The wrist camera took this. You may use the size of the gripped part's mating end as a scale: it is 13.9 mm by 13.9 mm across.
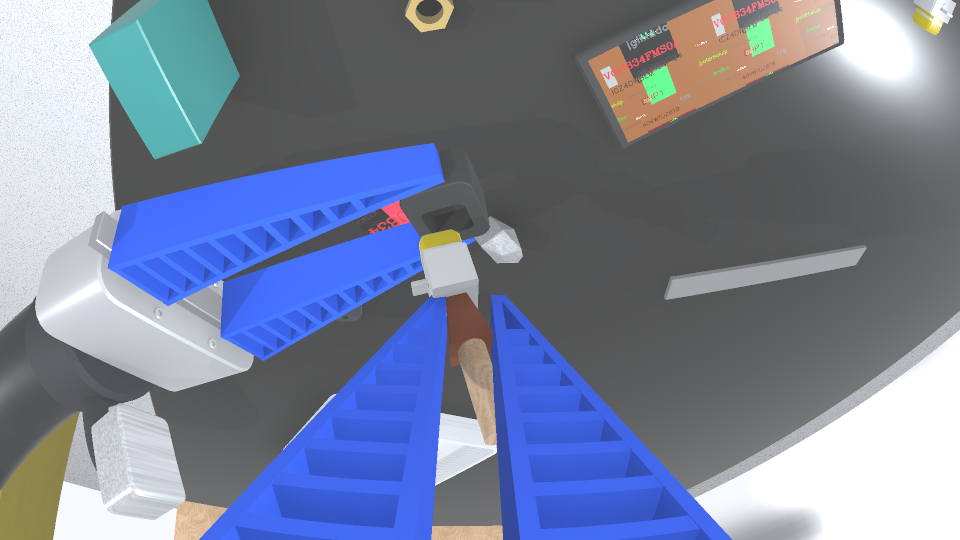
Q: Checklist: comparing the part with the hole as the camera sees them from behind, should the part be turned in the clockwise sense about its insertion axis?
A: No

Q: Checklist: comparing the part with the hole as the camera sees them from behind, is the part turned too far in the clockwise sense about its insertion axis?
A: Yes

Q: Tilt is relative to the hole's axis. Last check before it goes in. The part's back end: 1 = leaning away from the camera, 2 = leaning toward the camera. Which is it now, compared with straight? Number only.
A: 2

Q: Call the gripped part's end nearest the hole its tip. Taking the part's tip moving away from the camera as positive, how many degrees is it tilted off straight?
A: 2.4°

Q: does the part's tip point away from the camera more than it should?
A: yes

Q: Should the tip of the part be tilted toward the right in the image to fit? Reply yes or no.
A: yes

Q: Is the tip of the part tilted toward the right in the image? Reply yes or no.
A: no

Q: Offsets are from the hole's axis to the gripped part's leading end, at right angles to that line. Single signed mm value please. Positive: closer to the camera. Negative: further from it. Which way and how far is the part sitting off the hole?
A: 2.5

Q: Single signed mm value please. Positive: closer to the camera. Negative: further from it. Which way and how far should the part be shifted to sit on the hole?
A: -2.5

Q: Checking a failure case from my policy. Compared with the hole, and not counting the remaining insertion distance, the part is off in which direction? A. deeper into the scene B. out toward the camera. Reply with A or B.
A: B

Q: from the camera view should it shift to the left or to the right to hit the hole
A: to the right

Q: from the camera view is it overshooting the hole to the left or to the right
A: to the left

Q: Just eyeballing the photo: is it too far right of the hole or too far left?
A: It's too far left.
